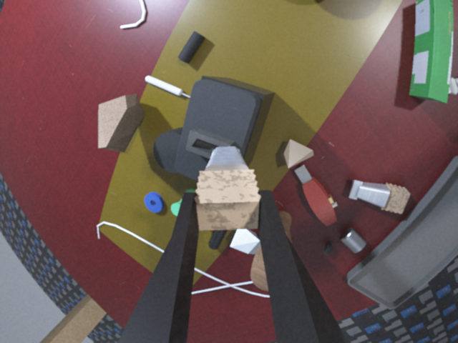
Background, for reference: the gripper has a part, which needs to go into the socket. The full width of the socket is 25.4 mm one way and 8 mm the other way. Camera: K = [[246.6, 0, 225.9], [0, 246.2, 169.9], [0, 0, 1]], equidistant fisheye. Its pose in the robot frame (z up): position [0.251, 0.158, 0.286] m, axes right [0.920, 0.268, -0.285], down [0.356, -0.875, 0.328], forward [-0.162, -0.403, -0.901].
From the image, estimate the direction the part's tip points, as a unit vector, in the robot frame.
[-0.31, 0.02, -0.95]
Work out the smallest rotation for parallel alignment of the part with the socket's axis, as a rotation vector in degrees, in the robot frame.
[-1, -18, 0]
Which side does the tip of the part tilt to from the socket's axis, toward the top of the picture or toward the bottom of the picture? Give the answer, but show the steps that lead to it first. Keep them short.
Tip at [226, 153]
50 mm back along its center line: [227, 187]
If it were straight, that would be at [200, 177]
The difference has a component of 8.8 px toward the bottom of the picture
At about 1.7 px/mm, that's 8.8 / 1.7 = 5.2 mm
Its rear end leans asin(5.2 / 50) = 6° that way, so its tip points toward the top of the picture
Answer: Up
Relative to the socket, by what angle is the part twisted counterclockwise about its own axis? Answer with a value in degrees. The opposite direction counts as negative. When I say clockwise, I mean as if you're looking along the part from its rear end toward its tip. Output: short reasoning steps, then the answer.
Across its tip, its midline runs from [211, 153] to [241, 152]
Matched to the socket, that would run from [212, 149] to [240, 156]
So it's rolled about 17° counterclockwise
Answer: 17
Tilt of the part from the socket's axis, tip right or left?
Left
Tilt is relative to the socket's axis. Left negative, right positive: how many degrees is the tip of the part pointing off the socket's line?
-17°
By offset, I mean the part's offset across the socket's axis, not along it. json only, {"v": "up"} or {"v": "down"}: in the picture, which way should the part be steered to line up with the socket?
{"v": "up"}
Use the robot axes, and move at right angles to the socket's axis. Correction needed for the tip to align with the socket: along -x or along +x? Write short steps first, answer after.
Move right ≈ -16.5 mm, along [0.96, 0.28, 0.00]
Move toward the bottom of the picture ≈ -2.1 mm, along [0.28, -0.96, 0.00]
x: -16.5 × 0.96 + -2.1 × 0.28 = -16.4 mm
Answer: -x
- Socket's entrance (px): [207, 147]
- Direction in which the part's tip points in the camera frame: [-0.01, -0.44, 0.90]
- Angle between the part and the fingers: 0 degrees
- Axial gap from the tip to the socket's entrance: 4.5 mm
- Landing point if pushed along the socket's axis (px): [228, 151]
